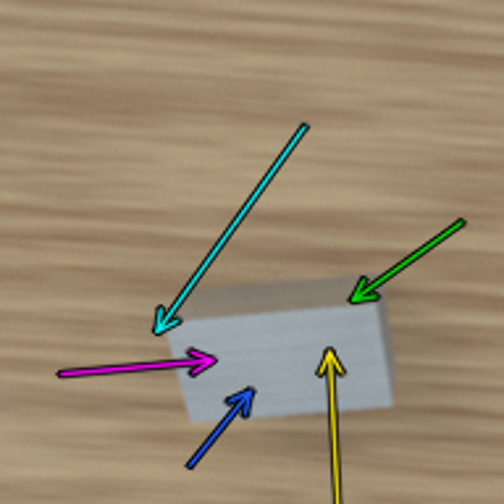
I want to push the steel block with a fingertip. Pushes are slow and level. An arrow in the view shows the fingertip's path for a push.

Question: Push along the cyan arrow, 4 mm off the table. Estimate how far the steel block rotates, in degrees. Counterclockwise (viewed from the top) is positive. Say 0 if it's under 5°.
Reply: 26
